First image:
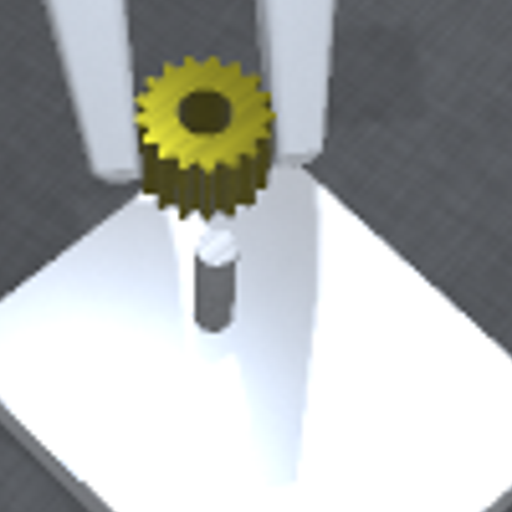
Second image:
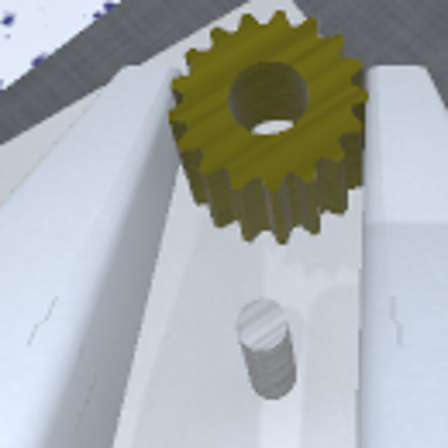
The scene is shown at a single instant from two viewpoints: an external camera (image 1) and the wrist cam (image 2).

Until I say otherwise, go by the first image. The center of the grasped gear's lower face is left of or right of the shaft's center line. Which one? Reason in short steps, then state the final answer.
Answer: Lower end at (203, 164), shaft at (216, 247)
Gap along the axis ≈ 37.5 mm
Pushed straight on, it lands at (197, 285)
Its miss has a component of 17.0 px left
Scale that way ≈ 5.97 px/mm
Offset = 17.0 / 5.97 = 2.8 mm
So: Left
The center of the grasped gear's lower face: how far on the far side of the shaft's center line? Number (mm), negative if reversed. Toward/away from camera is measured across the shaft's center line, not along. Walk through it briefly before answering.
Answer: The first image: lower end at (203, 164), shaft at (216, 247)
The second image: lower end at (276, 154), shaft at (262, 324)
Let g be the gap along the axis, d the offset away from the first image's camera, and s the offset to the right in the first image
s ≈ -2.8 mm
In the first image it looks 12.9 mm out along the axis: 0.52 g + 0.86 d = 12.9
In the second image it looks 17.6 mm out along the axis: 0.33 g - 0.85 d + 0.41 s = 17.6
Solving: g = 37.3 mm, d = -7.6 mm
So: -7.6
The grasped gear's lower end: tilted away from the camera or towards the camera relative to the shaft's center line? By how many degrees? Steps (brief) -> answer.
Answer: If it were straight, the grasped gear would be seen about 33° from end-on
It's seen about 33° from end-on
Its top leans 33 - 33 = 0°
So: 0 degrees
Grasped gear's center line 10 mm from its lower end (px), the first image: (204, 128)
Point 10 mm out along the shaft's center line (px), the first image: (218, 215)
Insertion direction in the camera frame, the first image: [-0.05, 0.50, 0.86]
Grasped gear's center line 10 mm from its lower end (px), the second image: (271, 115)
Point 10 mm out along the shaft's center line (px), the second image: (256, 298)
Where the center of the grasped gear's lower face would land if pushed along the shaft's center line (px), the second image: (294, 272)
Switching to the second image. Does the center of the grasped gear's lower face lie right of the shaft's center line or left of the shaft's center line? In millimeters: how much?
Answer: Right, 5.6 mm
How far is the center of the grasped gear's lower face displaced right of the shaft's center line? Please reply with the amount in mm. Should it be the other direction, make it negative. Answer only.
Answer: 5.6
